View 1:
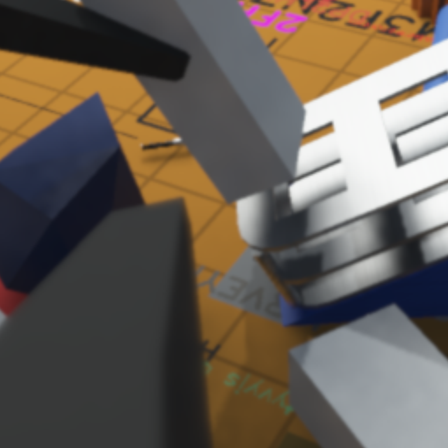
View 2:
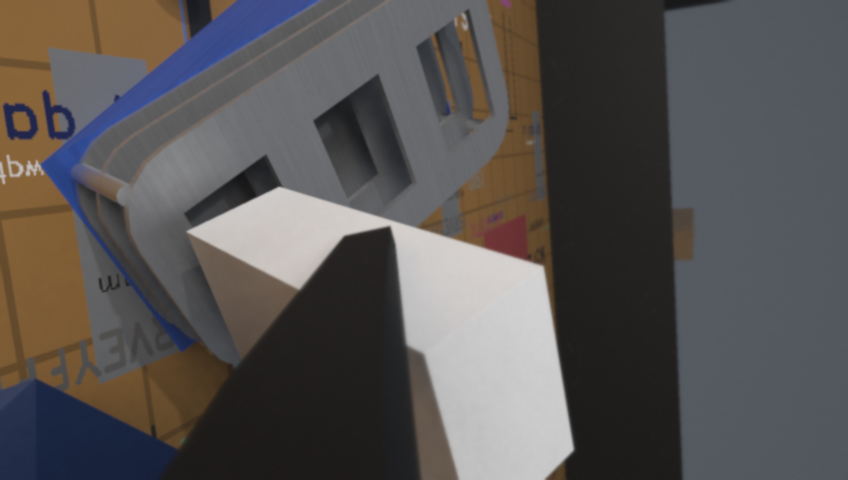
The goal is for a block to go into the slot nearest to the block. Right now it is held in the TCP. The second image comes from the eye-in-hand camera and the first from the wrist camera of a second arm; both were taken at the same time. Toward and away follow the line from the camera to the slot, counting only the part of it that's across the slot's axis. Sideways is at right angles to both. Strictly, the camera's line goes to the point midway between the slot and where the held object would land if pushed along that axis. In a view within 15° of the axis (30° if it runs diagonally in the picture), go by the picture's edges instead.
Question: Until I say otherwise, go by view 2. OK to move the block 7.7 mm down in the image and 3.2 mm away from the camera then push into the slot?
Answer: Not yet. That move goes the wrong way. Swing the block's tail end 7 degrees away from the camera, pivoting on its leading end. Turn it 10 degrees counterclockwise, as seen from its tail end. Shift the block 7.7 mm up in the image and 3.2 mm away from the camera. Then push it straight in.
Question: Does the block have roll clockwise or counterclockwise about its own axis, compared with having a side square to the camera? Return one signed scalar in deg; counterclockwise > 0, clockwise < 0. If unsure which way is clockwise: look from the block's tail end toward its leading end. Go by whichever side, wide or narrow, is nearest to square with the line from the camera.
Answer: -36
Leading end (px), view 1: (268, 156)
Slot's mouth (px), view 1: (305, 168)
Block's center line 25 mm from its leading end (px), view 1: (229, 99)
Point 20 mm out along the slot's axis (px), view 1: (279, 126)
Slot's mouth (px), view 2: (260, 242)
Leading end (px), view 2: (261, 277)
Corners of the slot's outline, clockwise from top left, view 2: (183, 213), (266, 154), (322, 266), (254, 325)
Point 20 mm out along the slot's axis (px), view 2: (305, 263)
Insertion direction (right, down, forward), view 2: [-0.71, -0.25, 0.65]
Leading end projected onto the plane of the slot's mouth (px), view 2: (237, 264)
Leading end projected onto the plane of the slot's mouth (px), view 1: (283, 179)
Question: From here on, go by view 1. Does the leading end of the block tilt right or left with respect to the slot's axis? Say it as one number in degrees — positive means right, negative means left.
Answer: 2
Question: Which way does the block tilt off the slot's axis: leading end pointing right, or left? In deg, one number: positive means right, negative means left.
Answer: 2
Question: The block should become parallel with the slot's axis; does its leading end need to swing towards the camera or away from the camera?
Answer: Away
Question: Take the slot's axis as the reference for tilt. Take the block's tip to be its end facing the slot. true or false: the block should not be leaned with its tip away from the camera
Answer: false
